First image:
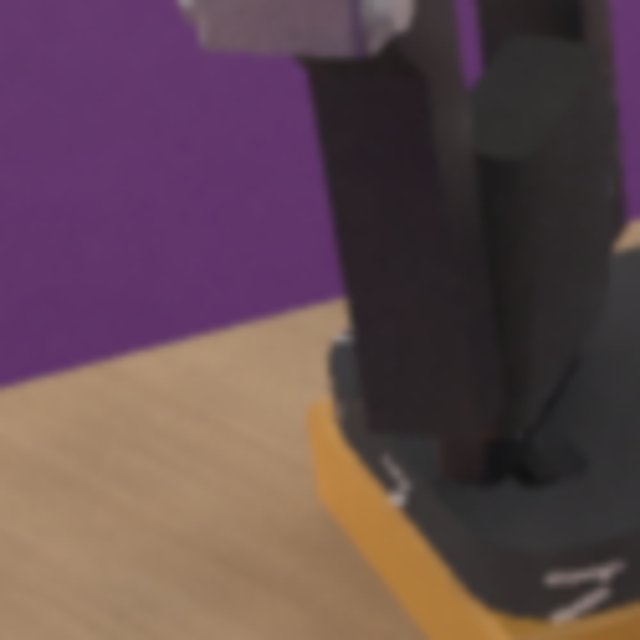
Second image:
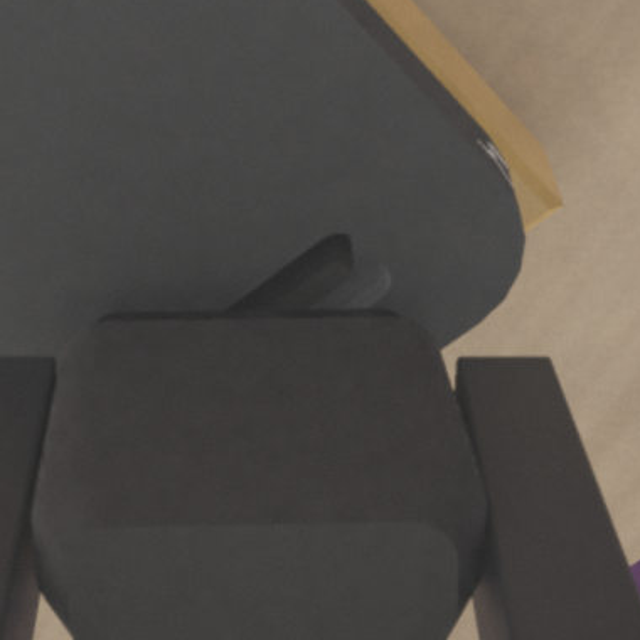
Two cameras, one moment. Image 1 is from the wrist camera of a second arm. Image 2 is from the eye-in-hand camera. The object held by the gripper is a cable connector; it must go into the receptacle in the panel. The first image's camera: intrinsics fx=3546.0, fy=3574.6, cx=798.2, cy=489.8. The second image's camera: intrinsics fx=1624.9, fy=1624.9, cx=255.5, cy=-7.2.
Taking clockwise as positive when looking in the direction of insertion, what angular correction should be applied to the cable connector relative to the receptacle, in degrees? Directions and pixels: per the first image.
-41°

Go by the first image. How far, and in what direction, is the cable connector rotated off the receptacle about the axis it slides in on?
41 degrees clockwise

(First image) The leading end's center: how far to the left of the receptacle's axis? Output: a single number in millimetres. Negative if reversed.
-0.1

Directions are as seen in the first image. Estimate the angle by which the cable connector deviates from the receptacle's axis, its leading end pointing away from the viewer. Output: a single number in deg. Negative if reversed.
5

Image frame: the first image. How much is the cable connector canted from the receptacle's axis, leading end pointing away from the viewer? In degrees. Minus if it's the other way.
5
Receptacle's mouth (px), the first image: [508, 425]
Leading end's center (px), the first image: [508, 415]
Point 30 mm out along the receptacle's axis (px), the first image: [473, 133]
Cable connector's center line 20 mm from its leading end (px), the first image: [515, 230]
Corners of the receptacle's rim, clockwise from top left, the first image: [424, 381], [494, 362], [597, 471], [523, 492]
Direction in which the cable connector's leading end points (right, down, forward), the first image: [-0.08, 0.83, 0.55]
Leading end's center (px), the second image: [249, 349]
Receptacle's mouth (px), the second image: [250, 342]
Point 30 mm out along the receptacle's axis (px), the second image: [249, 610]
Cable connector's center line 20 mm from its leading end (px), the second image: [256, 476]
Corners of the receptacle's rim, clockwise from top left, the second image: [103, 399], [344, 222], [402, 282], [163, 454]
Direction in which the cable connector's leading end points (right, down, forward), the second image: [-0.03, -0.23, 0.97]
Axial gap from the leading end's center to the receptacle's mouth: 1.0 mm
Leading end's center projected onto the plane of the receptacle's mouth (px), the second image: [249, 341]
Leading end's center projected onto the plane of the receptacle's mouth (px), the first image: [509, 424]

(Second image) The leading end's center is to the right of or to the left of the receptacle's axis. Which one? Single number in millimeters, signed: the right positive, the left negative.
-0.1

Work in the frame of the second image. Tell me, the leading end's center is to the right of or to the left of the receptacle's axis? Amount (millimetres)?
Left, 0.1 mm
